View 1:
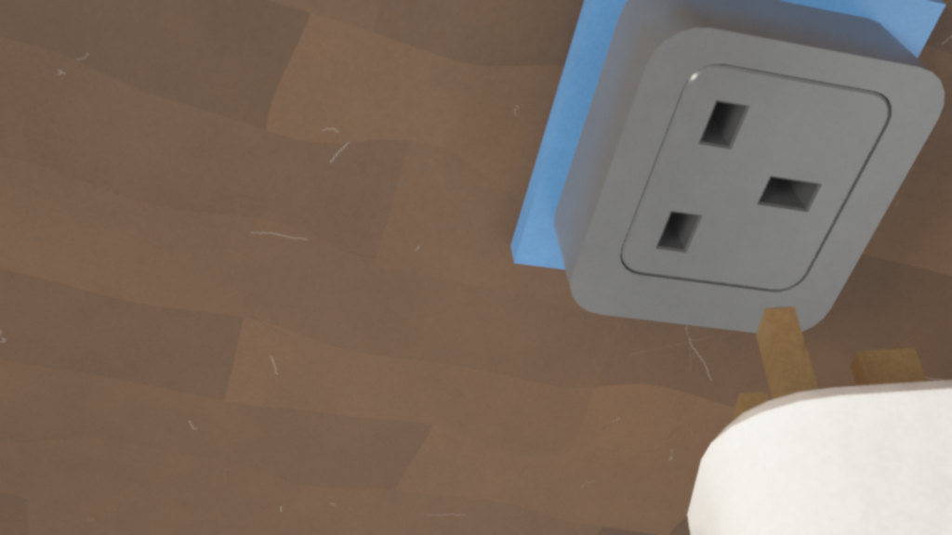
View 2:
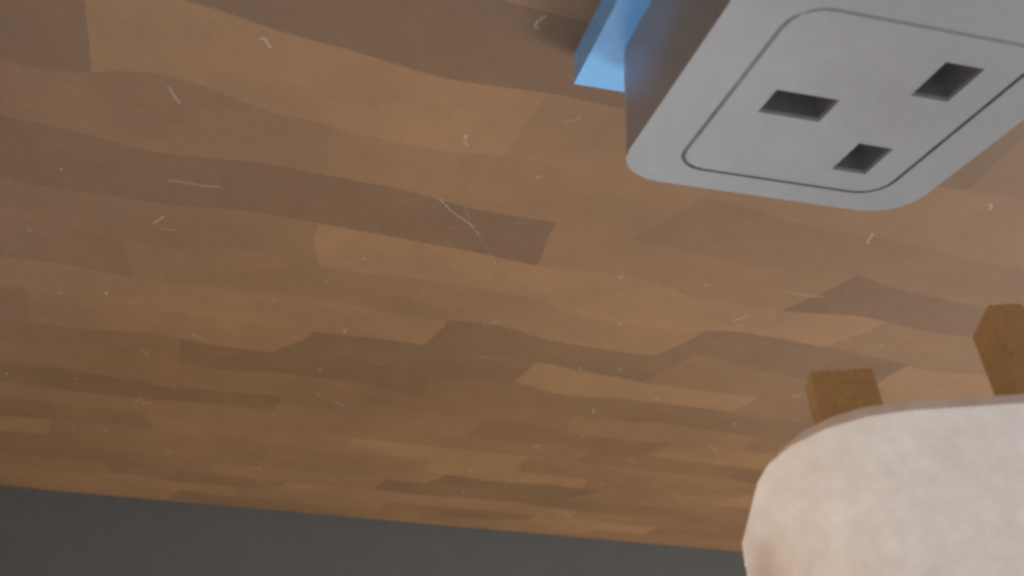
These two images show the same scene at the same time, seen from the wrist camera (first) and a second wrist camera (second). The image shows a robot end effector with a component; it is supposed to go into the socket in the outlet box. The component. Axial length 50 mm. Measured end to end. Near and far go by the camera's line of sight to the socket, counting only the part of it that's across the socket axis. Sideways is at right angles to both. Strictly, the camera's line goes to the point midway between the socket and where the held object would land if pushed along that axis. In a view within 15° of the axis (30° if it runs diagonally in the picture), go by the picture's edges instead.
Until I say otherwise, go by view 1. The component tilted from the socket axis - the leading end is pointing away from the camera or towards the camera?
towards

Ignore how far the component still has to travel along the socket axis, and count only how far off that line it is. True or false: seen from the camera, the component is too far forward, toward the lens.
False

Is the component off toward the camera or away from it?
away

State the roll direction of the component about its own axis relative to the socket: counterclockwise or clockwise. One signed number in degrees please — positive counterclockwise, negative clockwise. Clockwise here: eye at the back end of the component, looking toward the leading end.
18

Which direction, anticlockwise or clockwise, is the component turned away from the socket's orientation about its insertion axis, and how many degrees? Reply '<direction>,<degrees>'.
anticlockwise,18

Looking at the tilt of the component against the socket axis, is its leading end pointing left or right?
right

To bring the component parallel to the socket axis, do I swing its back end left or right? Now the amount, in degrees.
right, 11°

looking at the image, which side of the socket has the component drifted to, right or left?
left

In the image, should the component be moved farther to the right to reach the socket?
Yes
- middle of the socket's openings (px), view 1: [750, 188]
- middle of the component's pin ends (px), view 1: [827, 357]
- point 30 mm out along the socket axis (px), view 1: [814, 295]
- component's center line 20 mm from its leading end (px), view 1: [867, 488]
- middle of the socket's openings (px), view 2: [844, 113]
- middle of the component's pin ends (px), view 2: [895, 372]
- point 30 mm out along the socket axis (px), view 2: [867, 301]
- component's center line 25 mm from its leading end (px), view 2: [952, 554]
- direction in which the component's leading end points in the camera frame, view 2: [-0.03, -0.79, 0.61]
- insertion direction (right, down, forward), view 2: [0.02, -0.92, 0.39]
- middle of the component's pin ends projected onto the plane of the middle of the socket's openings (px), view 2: [861, 104]
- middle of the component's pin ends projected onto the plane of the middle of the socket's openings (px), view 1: [739, 200]

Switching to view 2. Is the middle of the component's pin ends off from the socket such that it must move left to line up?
yes

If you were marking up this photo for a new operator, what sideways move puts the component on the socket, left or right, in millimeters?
Left, 2.4 mm
